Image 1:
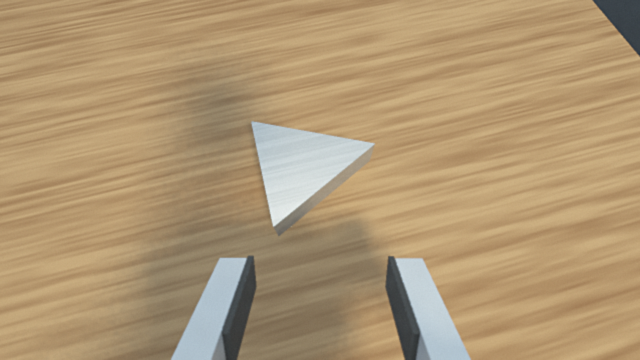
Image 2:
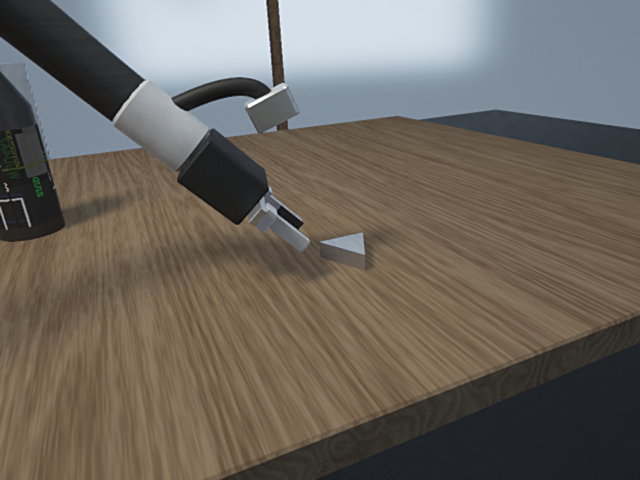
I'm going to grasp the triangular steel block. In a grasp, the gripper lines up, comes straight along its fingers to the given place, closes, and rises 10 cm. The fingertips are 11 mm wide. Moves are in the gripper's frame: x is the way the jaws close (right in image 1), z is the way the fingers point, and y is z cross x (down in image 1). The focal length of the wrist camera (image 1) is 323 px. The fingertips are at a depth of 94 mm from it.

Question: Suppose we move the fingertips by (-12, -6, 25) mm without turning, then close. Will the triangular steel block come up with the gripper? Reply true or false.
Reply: false
